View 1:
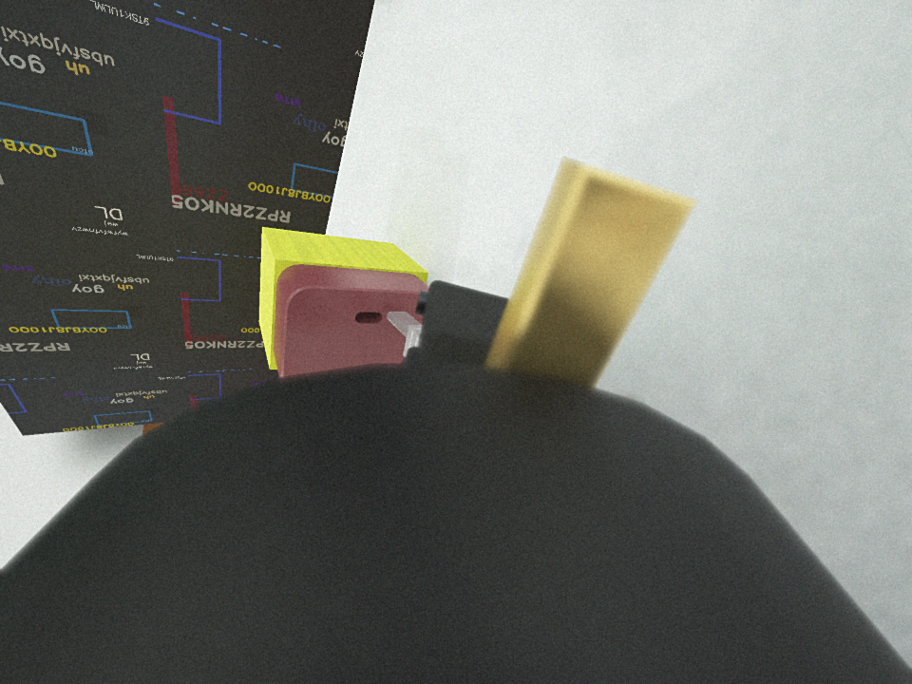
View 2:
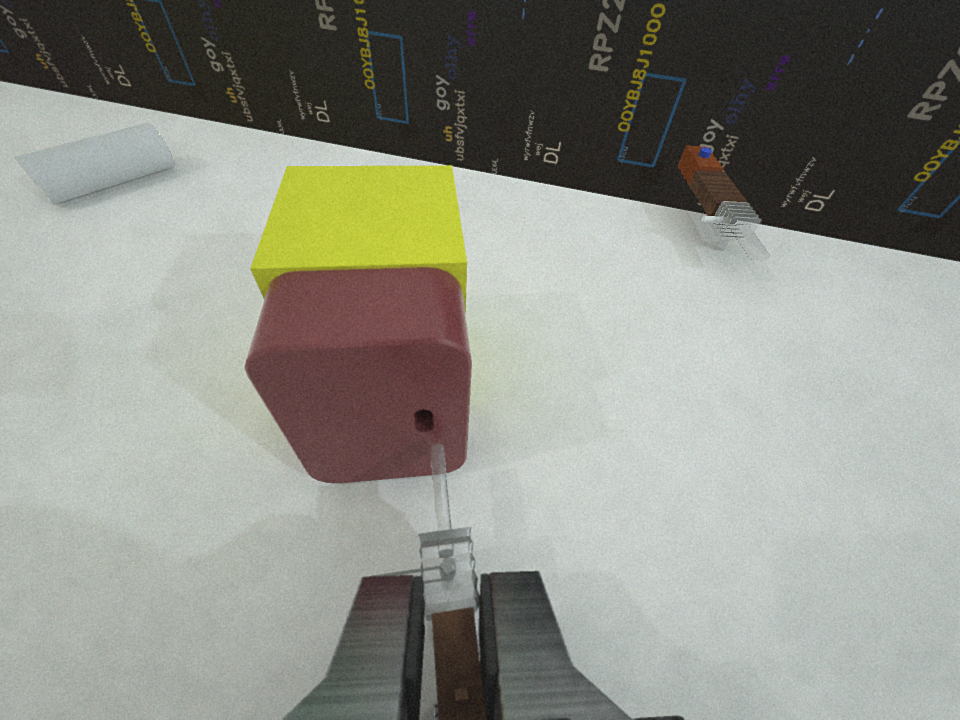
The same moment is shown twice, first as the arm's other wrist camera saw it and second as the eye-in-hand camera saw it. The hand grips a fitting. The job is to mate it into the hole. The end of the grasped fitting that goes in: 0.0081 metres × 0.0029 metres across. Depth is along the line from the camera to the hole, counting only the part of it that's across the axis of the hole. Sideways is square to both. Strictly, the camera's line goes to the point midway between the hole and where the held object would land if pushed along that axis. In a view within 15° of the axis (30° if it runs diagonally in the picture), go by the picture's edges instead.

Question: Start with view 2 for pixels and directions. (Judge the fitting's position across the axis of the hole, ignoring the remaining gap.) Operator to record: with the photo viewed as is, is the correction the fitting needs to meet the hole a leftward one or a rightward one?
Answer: Leftward

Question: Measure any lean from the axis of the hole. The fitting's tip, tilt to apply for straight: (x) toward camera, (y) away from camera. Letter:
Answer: y

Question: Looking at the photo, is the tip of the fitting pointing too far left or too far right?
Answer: It's pointing too far left.

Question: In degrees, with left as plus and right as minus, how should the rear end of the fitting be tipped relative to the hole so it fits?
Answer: +2°

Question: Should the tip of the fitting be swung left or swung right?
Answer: It should be swung right.

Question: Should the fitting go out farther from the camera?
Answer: No

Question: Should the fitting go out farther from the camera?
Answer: No
